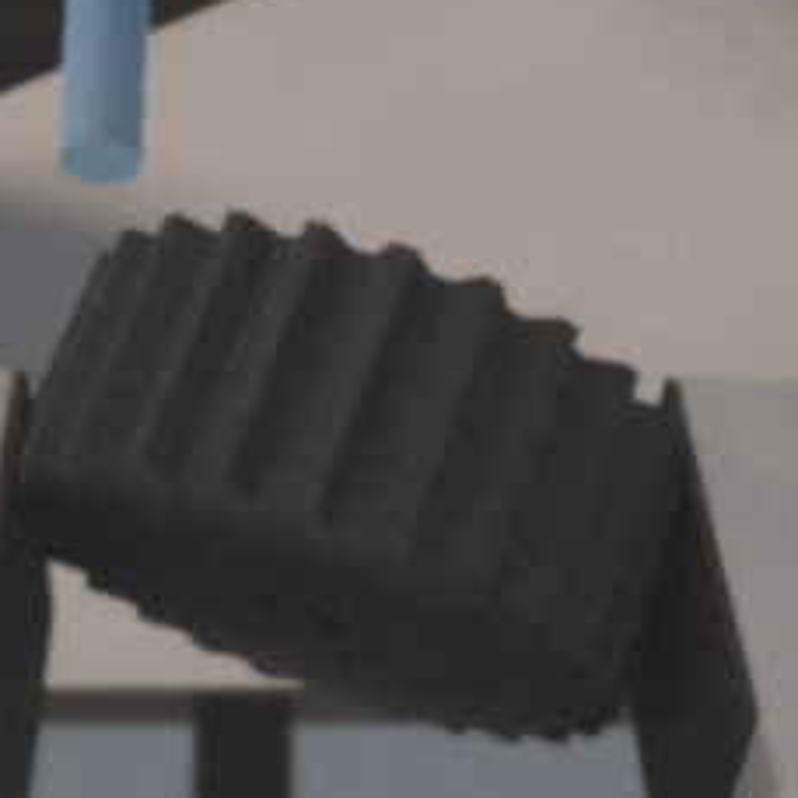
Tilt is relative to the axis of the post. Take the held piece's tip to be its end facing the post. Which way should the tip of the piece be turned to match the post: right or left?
Left
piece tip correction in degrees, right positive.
-20
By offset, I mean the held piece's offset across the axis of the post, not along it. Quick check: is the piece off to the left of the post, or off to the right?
It's off to the right.
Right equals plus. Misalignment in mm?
19.4 mm
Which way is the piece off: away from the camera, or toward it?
toward
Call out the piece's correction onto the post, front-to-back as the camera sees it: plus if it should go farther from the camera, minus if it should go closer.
+2.6 mm
